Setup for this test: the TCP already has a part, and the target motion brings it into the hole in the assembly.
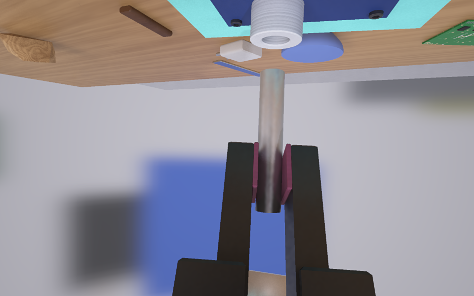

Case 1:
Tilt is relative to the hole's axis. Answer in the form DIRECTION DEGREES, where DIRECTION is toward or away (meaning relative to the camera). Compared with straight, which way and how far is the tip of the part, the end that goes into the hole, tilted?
away 8

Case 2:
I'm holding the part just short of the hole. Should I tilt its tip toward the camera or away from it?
Toward the camera.

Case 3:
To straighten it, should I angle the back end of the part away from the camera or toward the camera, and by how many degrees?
Away from the camera, 8 degrees

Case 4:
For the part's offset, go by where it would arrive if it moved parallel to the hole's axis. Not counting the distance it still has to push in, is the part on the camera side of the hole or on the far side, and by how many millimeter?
On the far side, 2.7 mm.
